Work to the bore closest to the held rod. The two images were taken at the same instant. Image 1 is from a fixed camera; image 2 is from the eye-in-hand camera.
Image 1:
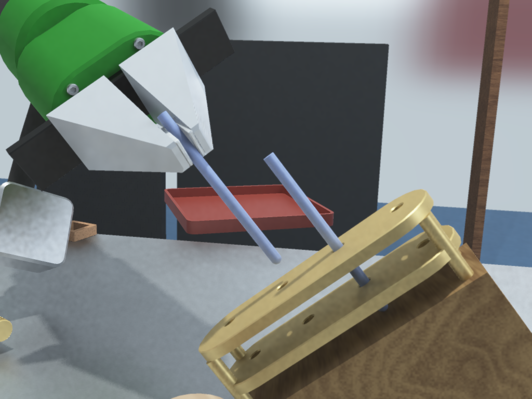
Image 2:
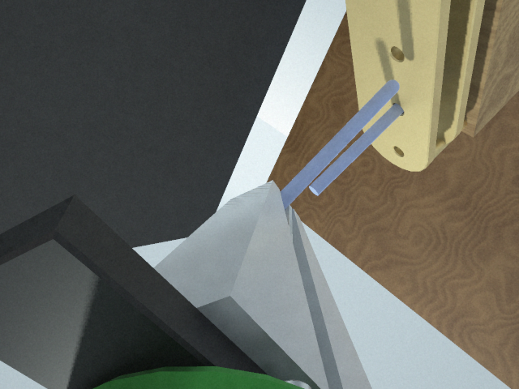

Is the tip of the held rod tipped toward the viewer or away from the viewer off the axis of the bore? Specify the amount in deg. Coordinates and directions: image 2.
away, 3 degrees

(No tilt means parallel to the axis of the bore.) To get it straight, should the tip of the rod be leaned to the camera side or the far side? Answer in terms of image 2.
Lean it 3° to the camera side.

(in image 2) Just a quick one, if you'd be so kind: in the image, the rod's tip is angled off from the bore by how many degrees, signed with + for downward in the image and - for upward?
-2°

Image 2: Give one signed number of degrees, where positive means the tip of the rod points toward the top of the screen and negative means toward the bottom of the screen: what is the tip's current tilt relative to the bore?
2

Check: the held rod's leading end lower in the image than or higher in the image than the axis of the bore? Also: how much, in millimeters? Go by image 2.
lower, 6 mm

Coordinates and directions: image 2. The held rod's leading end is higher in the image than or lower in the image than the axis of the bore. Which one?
lower
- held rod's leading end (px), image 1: (279, 263)
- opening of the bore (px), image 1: (282, 285)
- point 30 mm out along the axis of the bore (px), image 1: (231, 220)
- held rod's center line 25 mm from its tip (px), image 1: (237, 209)
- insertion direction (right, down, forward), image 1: [0.60, 0.79, 0.10]
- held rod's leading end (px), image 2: (396, 82)
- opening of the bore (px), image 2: (396, 54)
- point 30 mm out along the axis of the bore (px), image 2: (325, 121)
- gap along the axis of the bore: 6 mm
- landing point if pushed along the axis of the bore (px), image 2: (410, 68)
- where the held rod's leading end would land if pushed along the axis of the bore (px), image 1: (289, 276)
